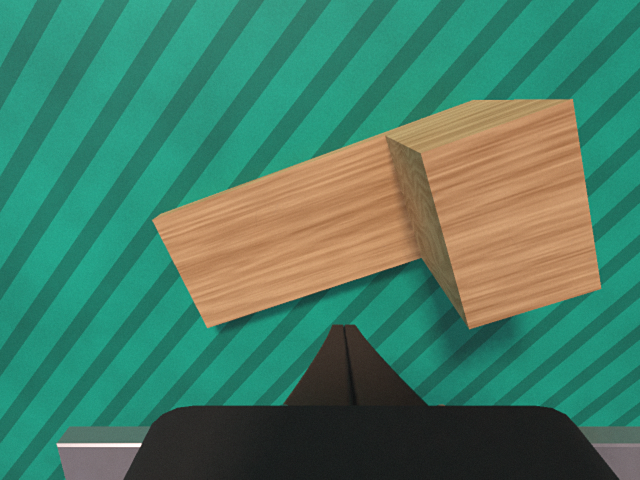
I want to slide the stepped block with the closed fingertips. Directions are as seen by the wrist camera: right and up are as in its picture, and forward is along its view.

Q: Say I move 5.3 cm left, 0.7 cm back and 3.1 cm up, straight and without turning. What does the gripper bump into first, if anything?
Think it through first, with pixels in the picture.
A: Path of the gripper's tip: (343, 333) to (195, 250)
Height above the table: 3.9 cm to 3.5 cm
Nothing is in the way.
Answer: Nothing

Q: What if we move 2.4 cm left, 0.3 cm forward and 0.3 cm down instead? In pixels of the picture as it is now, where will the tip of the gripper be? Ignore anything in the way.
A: (279, 339)

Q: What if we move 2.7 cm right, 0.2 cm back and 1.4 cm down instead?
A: (418, 373)

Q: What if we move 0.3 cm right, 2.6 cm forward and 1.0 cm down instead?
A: (346, 343)

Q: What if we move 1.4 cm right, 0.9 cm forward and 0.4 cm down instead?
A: (378, 338)

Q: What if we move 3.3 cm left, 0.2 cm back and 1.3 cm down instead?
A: (254, 370)

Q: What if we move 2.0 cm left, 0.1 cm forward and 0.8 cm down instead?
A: (290, 354)

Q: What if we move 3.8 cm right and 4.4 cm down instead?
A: (444, 451)

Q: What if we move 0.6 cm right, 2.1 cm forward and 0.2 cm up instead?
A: (355, 318)
